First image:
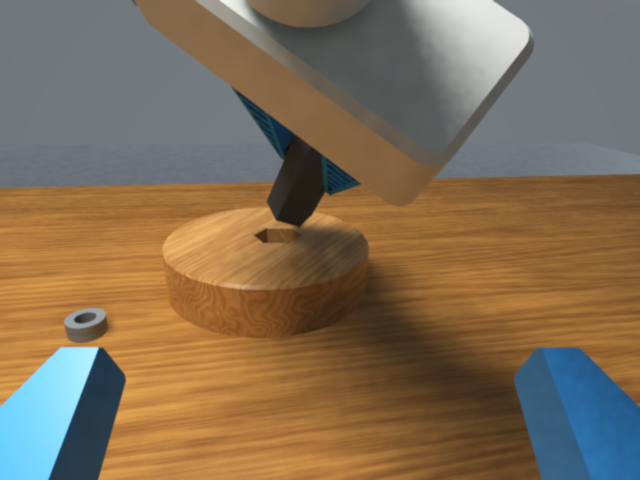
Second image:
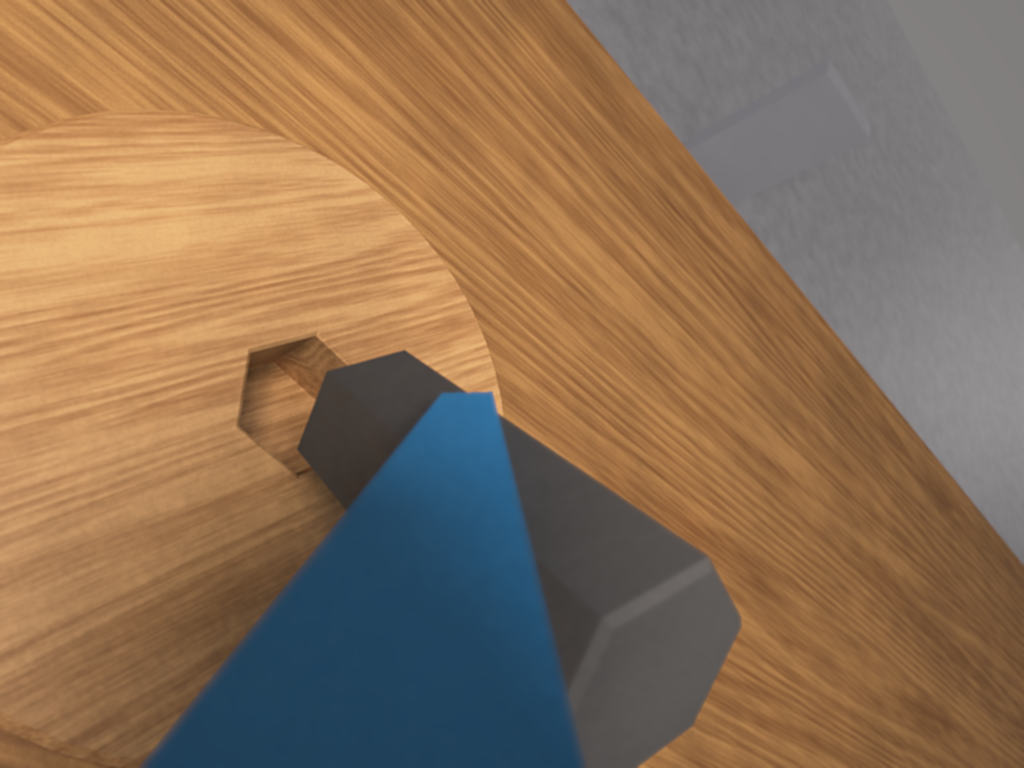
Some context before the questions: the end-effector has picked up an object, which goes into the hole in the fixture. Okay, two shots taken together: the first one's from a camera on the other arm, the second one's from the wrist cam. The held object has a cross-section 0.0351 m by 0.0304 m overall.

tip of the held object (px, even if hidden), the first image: (289, 209)
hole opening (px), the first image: (277, 234)
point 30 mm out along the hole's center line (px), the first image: (277, 196)
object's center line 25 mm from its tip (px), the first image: (300, 186)
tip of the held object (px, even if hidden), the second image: (373, 421)
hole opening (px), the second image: (309, 402)
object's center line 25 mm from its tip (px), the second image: (427, 471)
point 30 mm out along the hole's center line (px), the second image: (374, 372)
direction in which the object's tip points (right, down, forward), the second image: [-0.57, -0.34, 0.75]
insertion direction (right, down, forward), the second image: [-0.66, 0.23, 0.71]
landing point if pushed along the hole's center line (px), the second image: (326, 439)
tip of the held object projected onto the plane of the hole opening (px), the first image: (288, 236)
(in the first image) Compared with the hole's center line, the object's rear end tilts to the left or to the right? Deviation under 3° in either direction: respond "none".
right
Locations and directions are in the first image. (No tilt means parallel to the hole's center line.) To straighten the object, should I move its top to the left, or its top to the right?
Top to the left
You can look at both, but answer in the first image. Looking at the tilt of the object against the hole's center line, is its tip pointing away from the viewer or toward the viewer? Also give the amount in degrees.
29.7° away
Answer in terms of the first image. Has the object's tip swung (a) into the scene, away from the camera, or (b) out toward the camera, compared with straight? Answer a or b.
a
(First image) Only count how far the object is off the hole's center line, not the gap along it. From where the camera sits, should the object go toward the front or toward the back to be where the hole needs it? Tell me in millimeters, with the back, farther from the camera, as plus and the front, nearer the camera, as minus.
+4.5 mm
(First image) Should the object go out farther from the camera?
Yes
